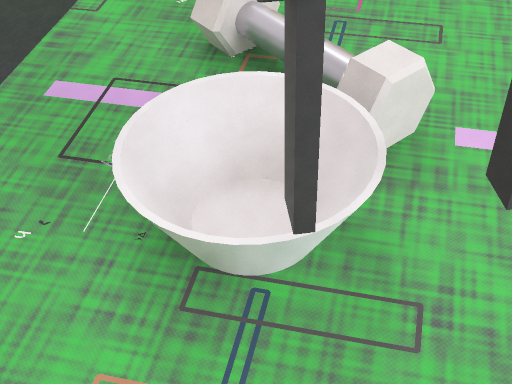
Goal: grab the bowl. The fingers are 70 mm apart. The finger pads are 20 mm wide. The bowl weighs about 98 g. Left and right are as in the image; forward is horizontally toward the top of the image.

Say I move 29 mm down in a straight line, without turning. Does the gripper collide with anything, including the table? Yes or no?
Yes
